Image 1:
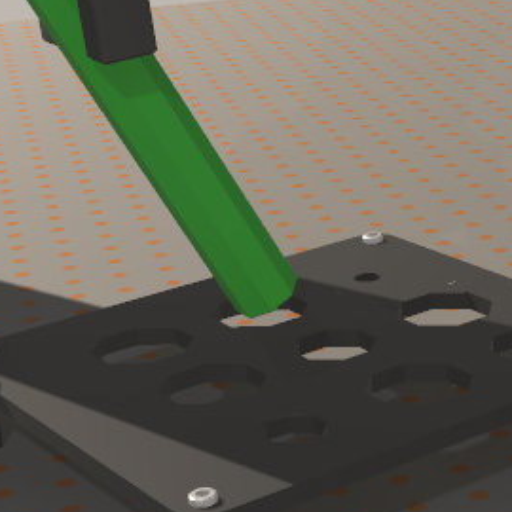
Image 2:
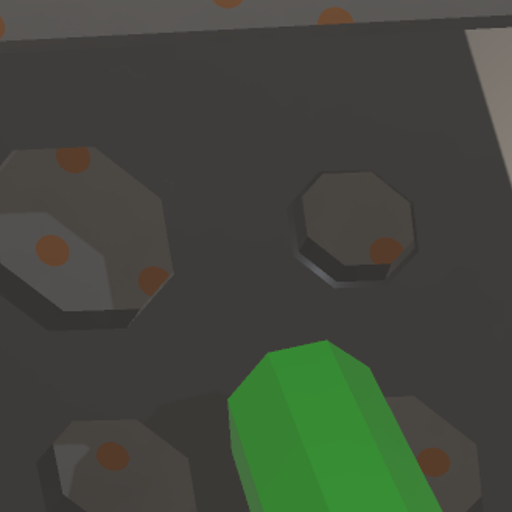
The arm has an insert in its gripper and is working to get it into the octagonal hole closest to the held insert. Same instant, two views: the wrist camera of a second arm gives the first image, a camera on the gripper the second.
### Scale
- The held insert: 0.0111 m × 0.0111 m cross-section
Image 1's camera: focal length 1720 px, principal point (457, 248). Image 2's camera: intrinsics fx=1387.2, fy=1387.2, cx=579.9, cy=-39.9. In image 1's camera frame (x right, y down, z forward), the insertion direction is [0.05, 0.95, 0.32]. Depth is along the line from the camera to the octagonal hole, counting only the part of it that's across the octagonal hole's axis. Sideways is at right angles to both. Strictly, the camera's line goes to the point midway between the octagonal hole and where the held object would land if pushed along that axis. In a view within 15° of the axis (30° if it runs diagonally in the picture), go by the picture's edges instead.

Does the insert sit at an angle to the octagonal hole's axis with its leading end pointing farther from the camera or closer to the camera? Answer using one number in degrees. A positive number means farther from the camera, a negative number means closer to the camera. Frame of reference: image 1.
12
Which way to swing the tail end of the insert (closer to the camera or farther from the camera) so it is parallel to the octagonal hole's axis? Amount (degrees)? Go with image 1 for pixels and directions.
Farther, 12°
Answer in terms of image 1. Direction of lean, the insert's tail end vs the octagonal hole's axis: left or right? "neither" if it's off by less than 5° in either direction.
Left
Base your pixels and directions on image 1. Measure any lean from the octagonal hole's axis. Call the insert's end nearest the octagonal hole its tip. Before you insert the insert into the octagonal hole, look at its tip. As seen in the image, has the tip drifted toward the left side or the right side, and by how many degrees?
The right side, 24 degrees
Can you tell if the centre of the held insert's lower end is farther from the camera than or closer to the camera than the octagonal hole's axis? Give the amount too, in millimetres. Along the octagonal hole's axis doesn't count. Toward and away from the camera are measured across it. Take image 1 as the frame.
Farther, 2 mm
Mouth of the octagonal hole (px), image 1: (293, 427)
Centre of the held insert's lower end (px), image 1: (268, 296)
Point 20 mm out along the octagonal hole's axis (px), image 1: (284, 321)
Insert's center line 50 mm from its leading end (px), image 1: (116, 65)
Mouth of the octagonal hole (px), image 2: (352, 229)
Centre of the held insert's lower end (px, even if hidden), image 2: (299, 405)
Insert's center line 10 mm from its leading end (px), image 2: (330, 479)
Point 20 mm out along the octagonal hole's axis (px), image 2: (298, 341)
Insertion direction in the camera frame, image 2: [0.06, -0.27, 0.96]
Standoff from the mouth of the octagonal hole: 24 mm
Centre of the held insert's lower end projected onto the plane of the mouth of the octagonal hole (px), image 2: (364, 260)
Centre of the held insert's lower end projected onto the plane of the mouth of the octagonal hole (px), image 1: (280, 423)
